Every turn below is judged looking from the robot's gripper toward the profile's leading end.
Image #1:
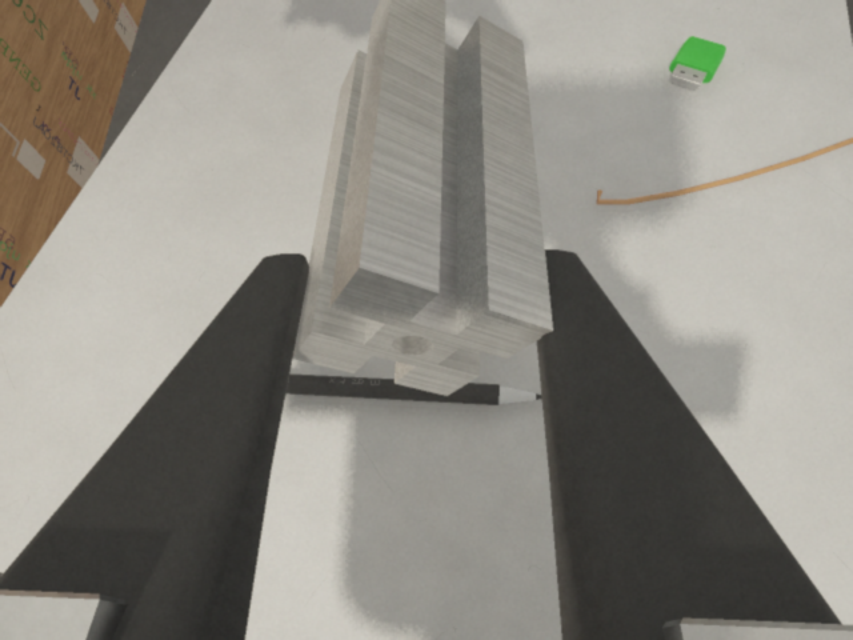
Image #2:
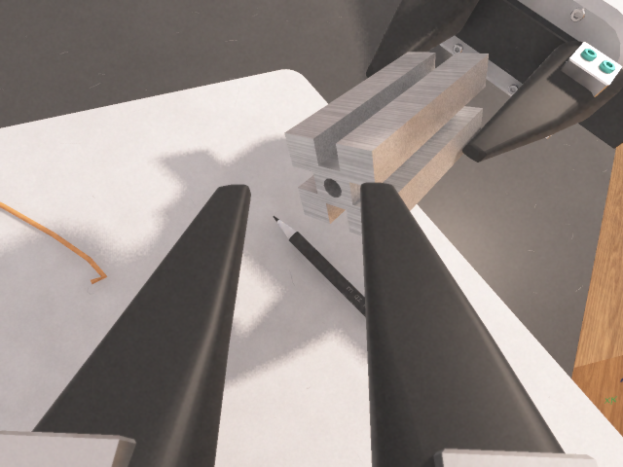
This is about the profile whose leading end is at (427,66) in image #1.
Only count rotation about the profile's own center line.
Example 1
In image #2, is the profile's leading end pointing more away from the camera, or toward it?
toward

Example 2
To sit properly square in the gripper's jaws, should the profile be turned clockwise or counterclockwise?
counterclockwise
